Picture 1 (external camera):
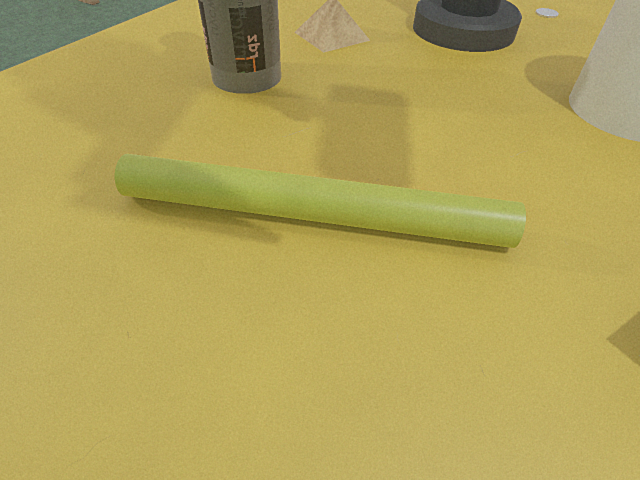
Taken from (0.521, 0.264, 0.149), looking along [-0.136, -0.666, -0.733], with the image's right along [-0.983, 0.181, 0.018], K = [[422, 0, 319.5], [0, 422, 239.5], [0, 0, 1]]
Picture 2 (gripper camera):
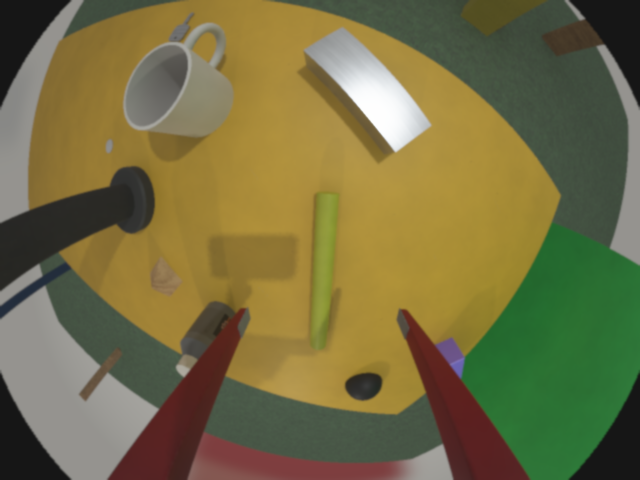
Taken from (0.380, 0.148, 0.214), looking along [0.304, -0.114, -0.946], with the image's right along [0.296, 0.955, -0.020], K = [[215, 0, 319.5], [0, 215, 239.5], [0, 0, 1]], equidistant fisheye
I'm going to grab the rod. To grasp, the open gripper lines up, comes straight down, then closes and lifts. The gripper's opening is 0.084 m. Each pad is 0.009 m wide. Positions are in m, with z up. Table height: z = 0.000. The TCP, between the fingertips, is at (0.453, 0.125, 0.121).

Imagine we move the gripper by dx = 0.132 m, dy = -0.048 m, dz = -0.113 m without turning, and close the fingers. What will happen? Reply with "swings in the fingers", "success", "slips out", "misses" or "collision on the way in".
success

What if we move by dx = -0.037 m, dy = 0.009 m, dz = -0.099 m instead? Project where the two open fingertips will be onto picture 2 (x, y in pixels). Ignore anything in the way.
(276, 211) and (367, 211)

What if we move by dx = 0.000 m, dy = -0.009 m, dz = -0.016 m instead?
(245, 300) and (377, 302)
